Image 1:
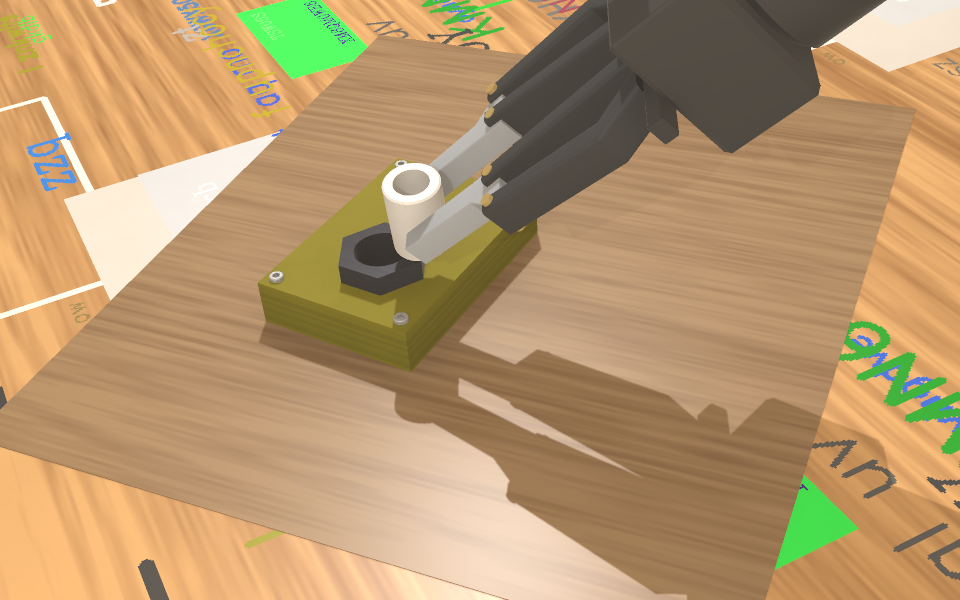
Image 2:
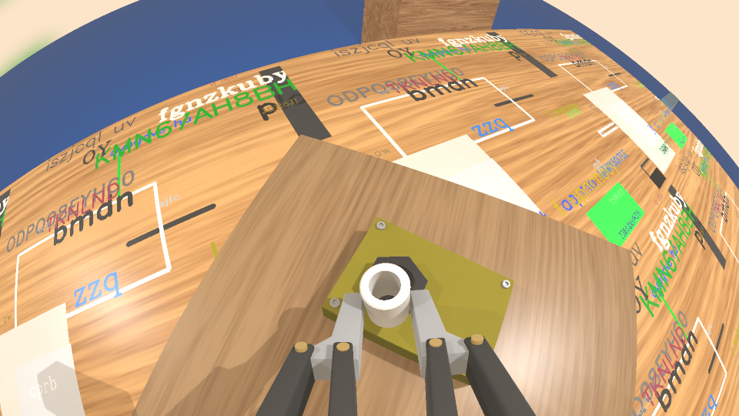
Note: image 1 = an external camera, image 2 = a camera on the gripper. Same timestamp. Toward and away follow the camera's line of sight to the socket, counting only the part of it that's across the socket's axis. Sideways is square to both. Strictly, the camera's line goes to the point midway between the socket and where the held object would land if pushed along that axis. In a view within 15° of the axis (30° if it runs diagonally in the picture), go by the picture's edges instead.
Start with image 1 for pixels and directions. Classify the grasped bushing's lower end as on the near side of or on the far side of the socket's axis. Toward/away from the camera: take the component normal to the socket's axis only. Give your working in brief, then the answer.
Image 1: lower end at [422, 240], socket at [381, 249]
Image 2: lower end at [388, 307], socket at [395, 282]
Let g be the gap along the axis, d the offset away from image 1's camera, and s the offset to the right in image 1
s ≈ 16.2 mm
In image 1 it looks 1.3 mm out along the axis: 0.81 g + 0.58 d - 0.01 s = 1.3
In image 2 it looks 1.5 mm across the axis (right is positive): 0.83 d + 0.56 s = 1.5
Solving: g = 8.3 mm, d = -9.1 mm
=> near side

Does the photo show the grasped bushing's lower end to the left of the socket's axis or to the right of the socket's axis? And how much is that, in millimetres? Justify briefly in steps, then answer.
Lower end at [422, 240], socket at [381, 249]
Gap along the axis ≈ 8.3 mm
Pushed straight in, it lands at [424, 257]
Its miss has a component of 41.5 px right
Scale that way ≈ 2.56 px/mm
Offset = 41.5 / 2.56 = 16.2 mm
=> right, 16.2 mm

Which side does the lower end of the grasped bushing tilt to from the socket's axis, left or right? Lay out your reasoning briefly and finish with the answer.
Lower end at [422, 240]
30 mm back along its center line: [411, 183]
If it were straight, that would be at [414, 174]
The difference has a component of 4.6 px left
At about 2.72 px/mm, that's 4.6 / 2.72 = 1.7 mm
Its top leans asin(1.7 / 30) = 3° that way, so its lower end points right
=> right

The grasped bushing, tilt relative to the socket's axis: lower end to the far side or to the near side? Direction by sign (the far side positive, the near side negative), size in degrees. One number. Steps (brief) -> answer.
If it were straight, the grasped bushing would be seen about 55° from end-on
It's seen about 45° from end-on
Its top leans 55 - 45 = 10° to the near side, so its lower end points to the far side
=> +10
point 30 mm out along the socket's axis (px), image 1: [372, 185]
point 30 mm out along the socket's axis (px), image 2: [405, 259]
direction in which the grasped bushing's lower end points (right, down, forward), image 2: [0.10, 0.59, 0.80]
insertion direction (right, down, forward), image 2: [-0.08, 0.57, 0.82]
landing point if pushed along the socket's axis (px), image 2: [386, 312]
